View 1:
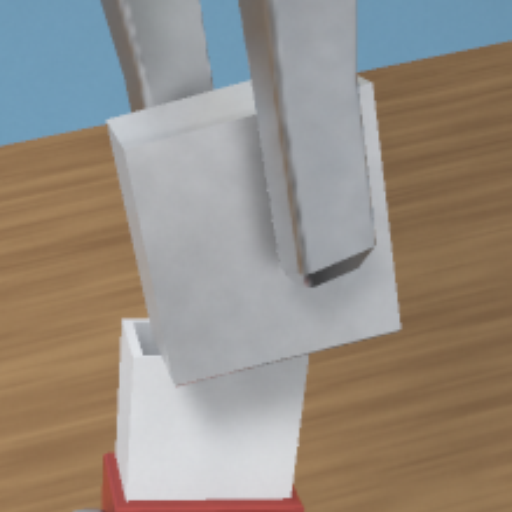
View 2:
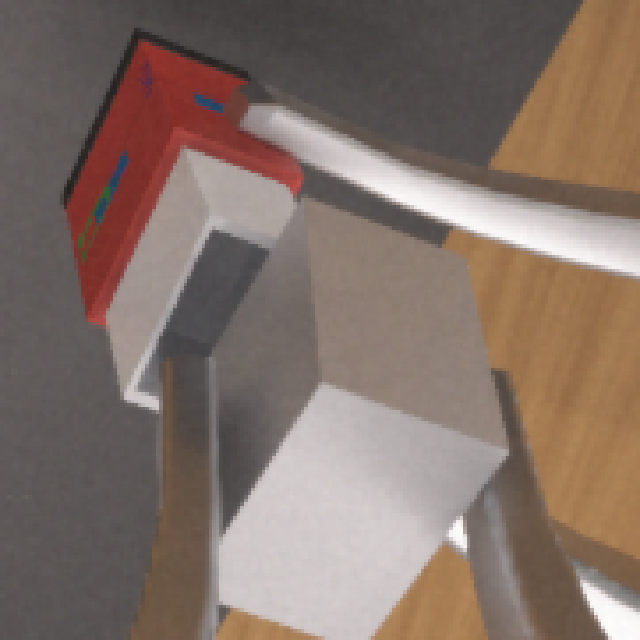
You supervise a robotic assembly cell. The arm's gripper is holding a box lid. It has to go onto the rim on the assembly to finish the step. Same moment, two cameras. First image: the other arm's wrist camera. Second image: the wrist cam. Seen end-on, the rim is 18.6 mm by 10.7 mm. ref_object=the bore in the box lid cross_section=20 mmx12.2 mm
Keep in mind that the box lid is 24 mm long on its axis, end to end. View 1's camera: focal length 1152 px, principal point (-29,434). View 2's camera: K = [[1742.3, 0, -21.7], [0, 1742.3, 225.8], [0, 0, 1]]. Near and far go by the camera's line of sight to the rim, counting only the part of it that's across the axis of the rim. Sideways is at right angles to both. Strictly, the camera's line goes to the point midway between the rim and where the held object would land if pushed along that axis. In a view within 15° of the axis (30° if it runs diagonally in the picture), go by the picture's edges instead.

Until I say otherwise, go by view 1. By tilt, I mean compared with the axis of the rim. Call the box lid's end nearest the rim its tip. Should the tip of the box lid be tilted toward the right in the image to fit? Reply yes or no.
no
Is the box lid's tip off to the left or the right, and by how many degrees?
The right, 14°
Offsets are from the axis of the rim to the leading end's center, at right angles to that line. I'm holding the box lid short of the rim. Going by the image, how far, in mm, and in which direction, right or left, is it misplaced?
5.9 mm, right
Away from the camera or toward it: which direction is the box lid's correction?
Away from the camera.
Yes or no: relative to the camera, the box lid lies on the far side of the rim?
No
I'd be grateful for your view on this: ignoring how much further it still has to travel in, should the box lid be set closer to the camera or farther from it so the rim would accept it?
farther
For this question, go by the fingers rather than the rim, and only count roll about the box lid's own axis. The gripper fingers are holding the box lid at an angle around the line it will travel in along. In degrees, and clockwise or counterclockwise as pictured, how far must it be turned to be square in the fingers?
22 degrees, counterclockwise
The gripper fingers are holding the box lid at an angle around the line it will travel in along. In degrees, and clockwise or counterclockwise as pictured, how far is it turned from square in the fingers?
22 degrees, clockwise
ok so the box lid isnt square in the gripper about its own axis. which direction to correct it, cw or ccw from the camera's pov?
ccw
